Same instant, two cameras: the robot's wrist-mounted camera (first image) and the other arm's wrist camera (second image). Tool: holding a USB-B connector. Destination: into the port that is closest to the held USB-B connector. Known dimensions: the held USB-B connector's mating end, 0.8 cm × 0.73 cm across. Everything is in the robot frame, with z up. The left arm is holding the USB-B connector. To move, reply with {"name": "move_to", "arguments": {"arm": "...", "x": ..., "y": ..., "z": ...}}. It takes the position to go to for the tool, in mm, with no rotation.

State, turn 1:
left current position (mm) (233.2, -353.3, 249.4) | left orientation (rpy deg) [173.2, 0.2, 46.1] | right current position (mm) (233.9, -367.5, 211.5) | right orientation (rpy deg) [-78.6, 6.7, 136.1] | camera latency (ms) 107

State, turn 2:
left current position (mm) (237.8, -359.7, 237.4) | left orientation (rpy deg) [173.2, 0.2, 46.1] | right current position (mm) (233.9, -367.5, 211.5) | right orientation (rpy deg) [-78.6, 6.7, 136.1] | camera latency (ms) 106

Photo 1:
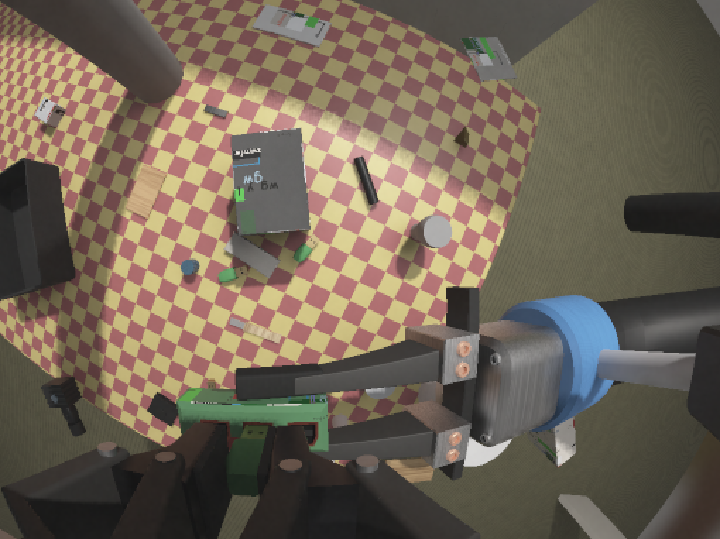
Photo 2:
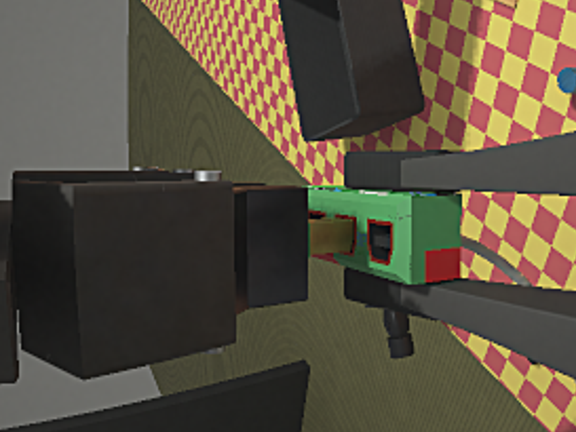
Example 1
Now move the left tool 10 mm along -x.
{"name": "move_to", "arguments": {"arm": "left", "x": 227.8, "y": -359.7, "z": 237.4}}
